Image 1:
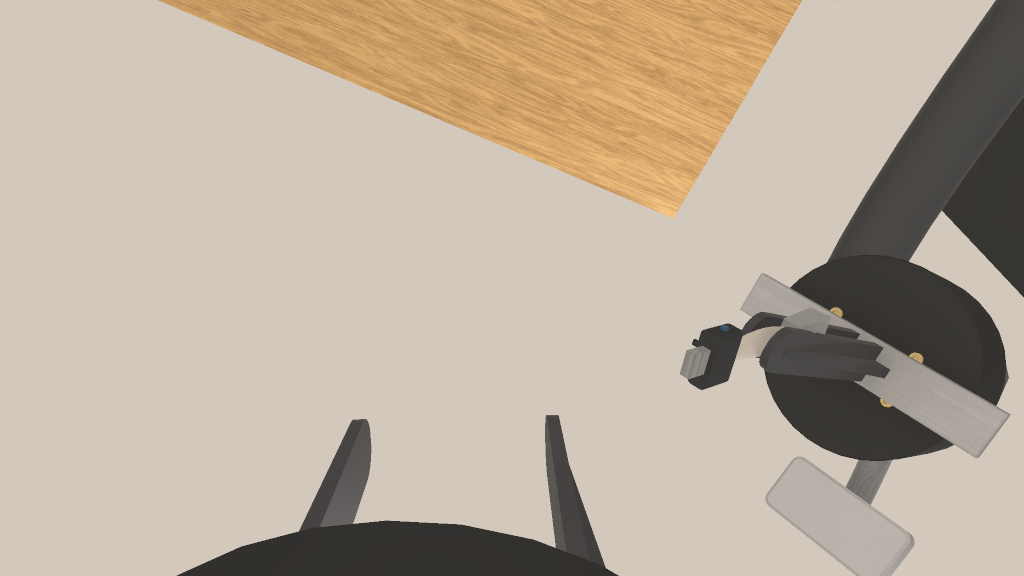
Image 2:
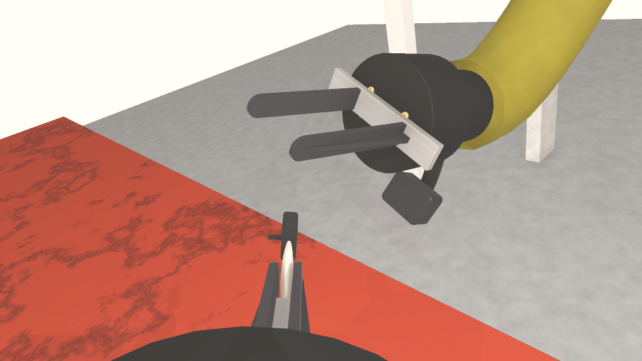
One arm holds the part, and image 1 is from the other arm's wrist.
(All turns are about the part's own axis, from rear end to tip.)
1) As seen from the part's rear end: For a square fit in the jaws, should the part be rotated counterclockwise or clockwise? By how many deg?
6° counterclockwise
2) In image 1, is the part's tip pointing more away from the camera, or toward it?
Toward
